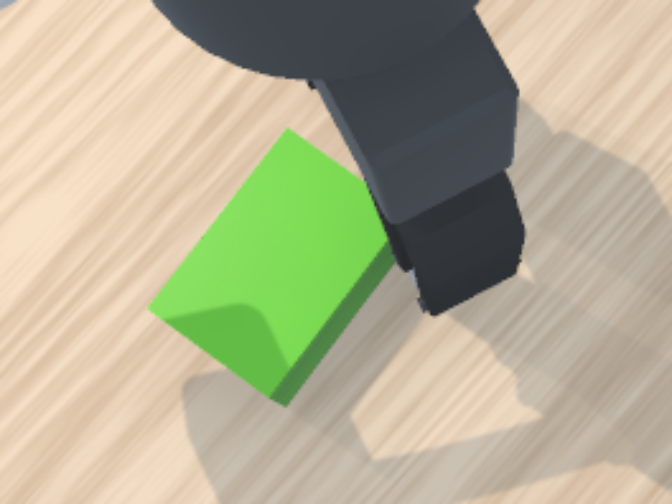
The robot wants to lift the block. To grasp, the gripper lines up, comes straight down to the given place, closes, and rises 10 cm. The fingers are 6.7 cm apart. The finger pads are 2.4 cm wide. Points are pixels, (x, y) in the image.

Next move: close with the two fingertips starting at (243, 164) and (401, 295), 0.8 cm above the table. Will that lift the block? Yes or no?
Yes
